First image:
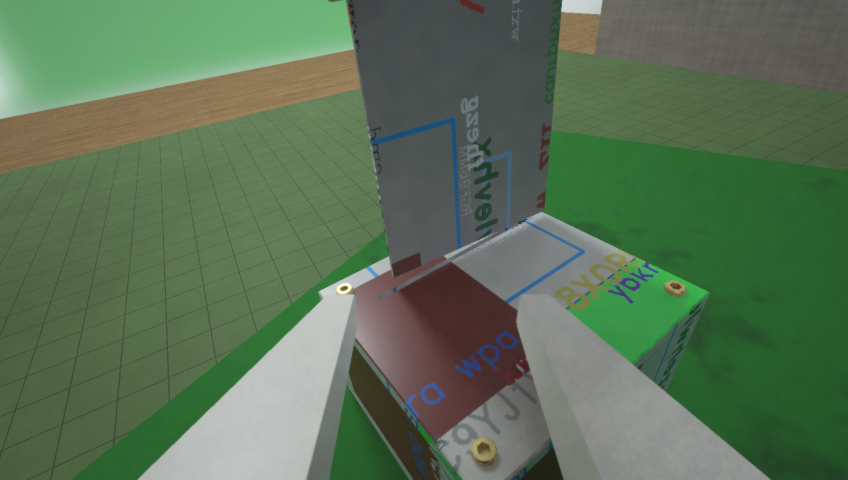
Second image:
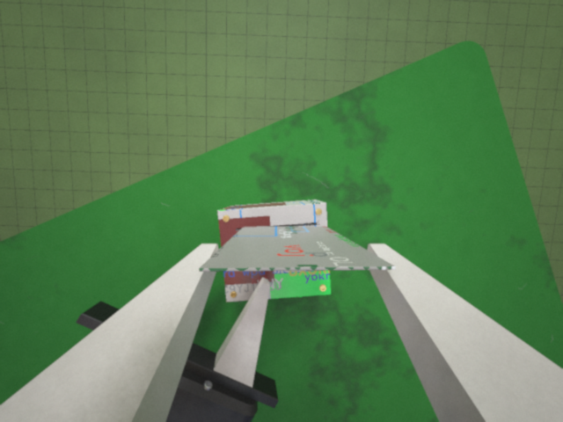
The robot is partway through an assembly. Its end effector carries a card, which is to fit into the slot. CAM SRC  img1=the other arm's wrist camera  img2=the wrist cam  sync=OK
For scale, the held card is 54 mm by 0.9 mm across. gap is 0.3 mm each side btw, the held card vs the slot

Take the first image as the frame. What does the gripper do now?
Tilt the card's tail end 2° nearer to the camera, pivoting on its tip. Twist it 4° anticlockwise, as seen from its tail end. Move the card 4 mm to the left and 3 mm nearer to the camera. Then push it straight in.
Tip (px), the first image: (475, 241)
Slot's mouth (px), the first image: (459, 254)
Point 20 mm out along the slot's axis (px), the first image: (457, 193)
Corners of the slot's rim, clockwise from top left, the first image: (379, 295), (522, 218), (526, 220), (382, 298)
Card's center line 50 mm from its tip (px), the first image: (470, 53)
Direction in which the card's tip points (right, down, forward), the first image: [0.10, 0.84, 0.54]
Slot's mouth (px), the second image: (276, 226)
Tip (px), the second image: (284, 227)
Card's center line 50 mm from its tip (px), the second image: (289, 242)
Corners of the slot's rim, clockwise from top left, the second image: (236, 228), (315, 222), (316, 224), (237, 230)
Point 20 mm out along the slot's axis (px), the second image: (276, 232)
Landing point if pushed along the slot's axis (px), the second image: (284, 226)
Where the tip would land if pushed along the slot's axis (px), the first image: (475, 246)
